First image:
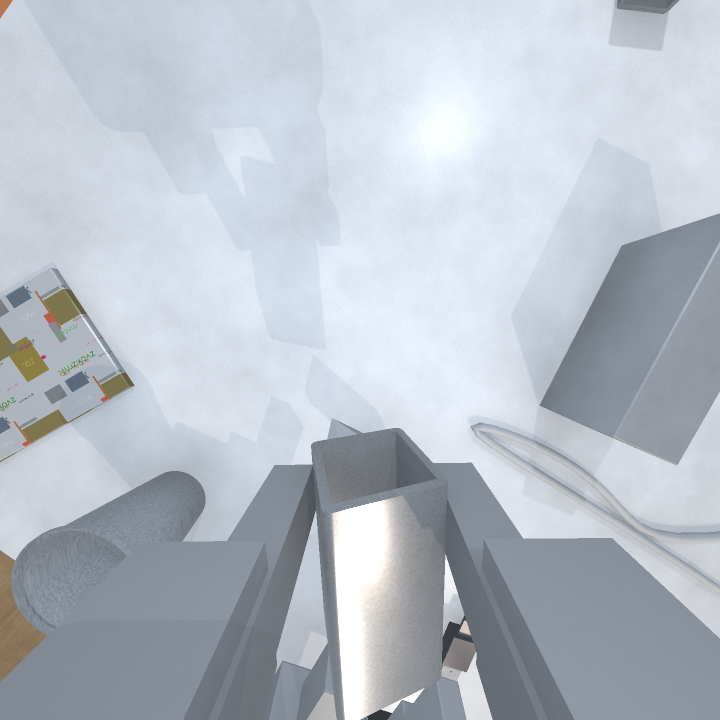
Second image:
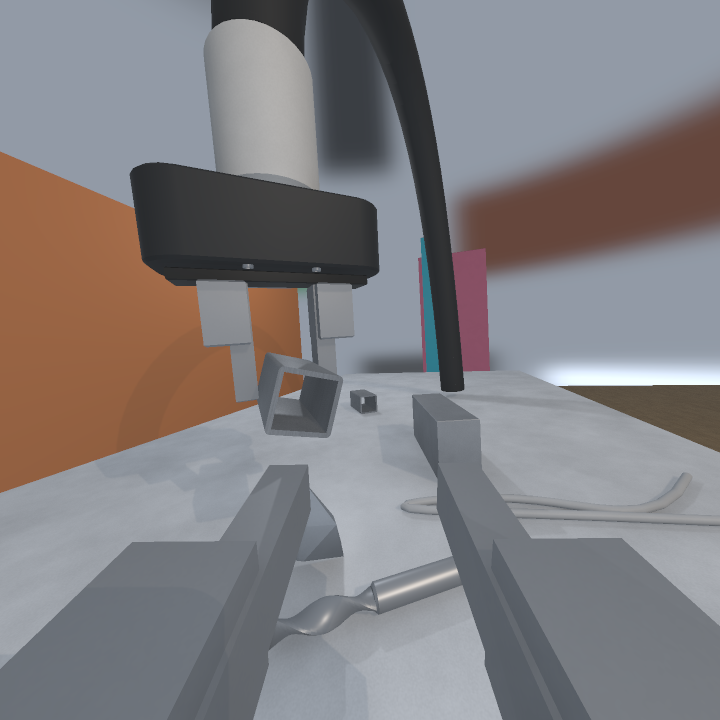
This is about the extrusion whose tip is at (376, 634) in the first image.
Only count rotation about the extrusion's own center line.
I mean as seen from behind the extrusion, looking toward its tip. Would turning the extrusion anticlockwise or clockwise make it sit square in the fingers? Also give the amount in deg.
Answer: Clockwise, 17.2°
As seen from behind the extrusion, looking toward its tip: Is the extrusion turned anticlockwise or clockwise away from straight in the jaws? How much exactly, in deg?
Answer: Anticlockwise, 17.2°
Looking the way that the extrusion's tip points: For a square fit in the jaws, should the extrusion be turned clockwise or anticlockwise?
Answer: Clockwise
